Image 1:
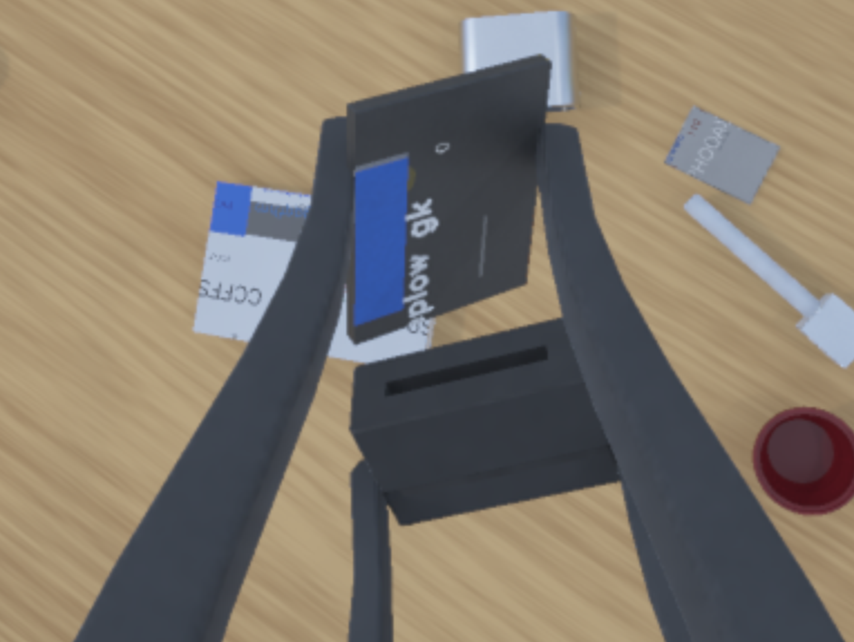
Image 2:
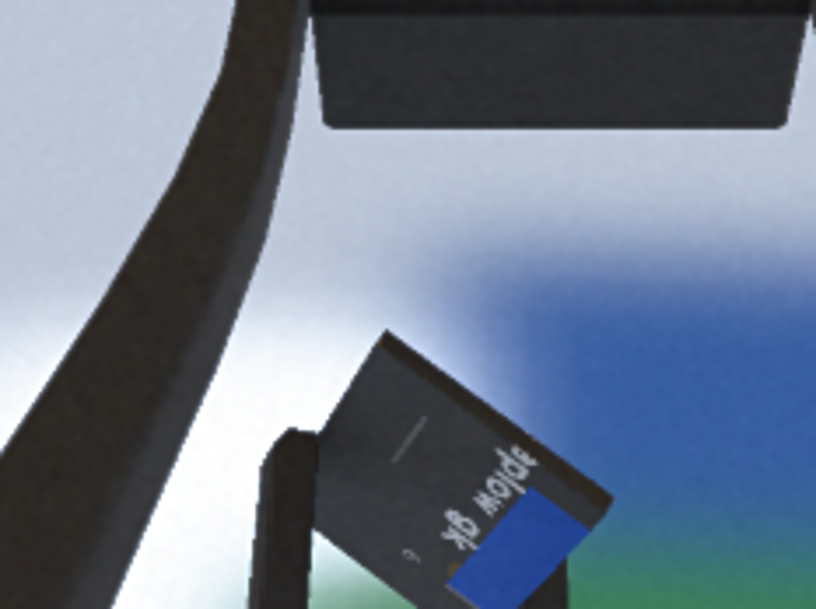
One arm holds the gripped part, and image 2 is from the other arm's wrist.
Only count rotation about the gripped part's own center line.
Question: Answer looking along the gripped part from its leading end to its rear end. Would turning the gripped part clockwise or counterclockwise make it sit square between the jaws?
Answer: Counterclockwise
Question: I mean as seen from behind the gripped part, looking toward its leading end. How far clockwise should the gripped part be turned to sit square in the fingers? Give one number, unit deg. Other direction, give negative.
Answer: 30
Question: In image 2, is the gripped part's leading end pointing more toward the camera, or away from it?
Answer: Toward
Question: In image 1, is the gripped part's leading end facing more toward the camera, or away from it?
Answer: Away
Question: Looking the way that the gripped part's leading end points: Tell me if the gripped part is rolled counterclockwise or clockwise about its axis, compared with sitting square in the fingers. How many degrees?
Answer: Counterclockwise, 30°
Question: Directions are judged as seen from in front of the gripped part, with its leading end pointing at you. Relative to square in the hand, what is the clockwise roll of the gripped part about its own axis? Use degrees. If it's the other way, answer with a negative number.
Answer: 30
